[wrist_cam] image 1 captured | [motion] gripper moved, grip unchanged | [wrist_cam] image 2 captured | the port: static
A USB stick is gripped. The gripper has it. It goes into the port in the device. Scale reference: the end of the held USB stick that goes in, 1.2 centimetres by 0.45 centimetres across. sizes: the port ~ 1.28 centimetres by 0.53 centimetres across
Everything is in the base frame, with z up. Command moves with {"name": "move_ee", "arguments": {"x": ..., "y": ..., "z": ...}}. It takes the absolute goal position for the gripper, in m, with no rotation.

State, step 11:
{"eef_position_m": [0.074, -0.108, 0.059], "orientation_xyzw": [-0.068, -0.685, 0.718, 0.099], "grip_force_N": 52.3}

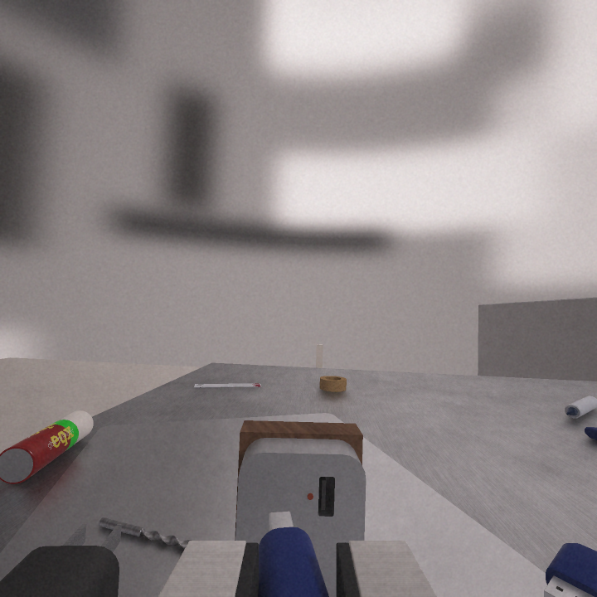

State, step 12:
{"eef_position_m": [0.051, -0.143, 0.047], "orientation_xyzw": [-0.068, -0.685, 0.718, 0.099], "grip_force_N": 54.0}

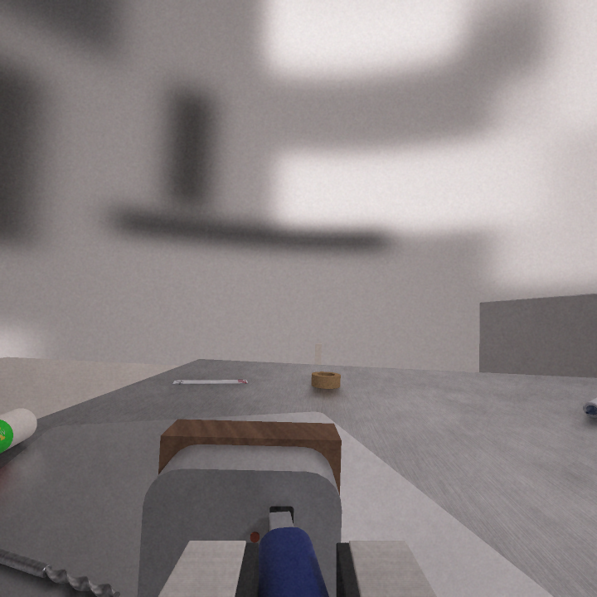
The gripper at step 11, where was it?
[0.074, -0.108, 0.059]

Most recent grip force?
54.0 N

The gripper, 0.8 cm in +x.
{"name": "move_ee", "arguments": {"x": 0.059, "y": -0.143, "z": 0.047}}
